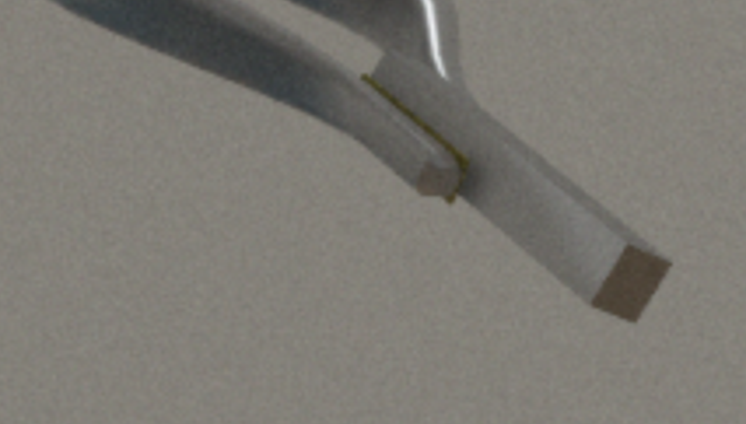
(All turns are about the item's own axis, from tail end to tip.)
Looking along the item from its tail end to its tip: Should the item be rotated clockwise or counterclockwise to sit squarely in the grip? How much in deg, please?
13° clockwise
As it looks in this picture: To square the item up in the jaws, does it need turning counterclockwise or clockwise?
Counterclockwise
